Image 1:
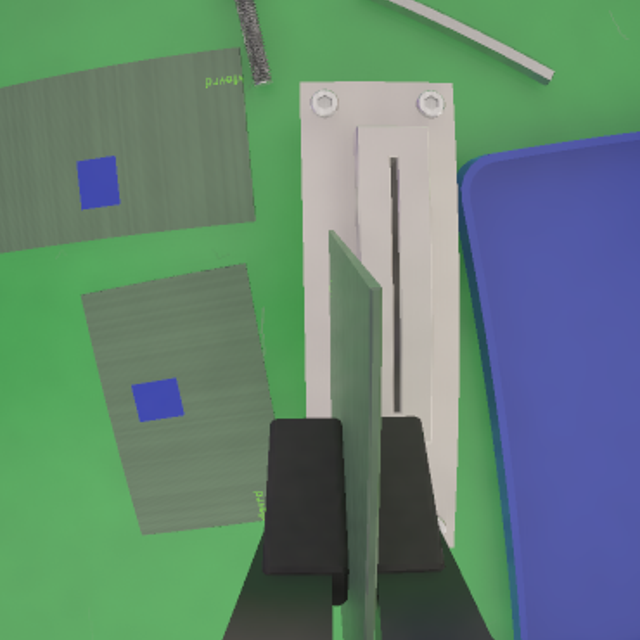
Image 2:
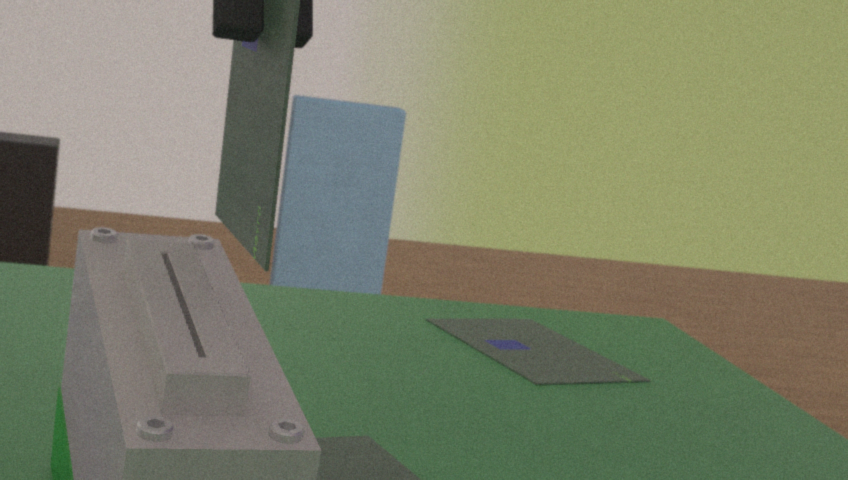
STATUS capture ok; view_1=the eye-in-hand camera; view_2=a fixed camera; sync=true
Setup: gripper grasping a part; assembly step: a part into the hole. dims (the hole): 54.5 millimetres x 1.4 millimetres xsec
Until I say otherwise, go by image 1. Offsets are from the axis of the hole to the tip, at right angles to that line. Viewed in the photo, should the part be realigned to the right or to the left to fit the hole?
Right

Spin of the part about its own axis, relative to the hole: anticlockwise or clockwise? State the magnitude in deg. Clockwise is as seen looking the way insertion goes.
0°

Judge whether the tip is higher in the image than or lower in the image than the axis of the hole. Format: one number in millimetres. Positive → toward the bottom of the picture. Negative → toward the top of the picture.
16.3

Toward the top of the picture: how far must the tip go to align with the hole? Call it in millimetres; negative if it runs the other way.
16.3

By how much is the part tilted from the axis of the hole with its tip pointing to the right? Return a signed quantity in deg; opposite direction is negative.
-1

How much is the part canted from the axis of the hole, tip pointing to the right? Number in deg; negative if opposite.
-1

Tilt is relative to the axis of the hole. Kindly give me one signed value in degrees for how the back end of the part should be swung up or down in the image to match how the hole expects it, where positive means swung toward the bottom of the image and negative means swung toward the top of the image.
-8°

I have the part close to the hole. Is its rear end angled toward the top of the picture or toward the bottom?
Bottom
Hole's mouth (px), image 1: (396, 284)
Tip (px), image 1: (332, 365)
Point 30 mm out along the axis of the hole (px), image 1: (417, 284)
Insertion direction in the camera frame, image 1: [0.03, -0.13, 0.99]
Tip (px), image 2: (239, 241)
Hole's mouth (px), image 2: (182, 299)
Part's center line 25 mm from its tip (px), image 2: (251, 128)
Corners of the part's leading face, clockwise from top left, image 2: (215, 216), (219, 216), (267, 270), (263, 269)
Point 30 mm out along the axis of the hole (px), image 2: (201, 161)
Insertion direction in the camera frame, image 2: [-0.19, 0.93, 0.31]
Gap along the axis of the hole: 7.9 mm
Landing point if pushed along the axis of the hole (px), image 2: (234, 274)
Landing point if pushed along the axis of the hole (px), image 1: (331, 361)
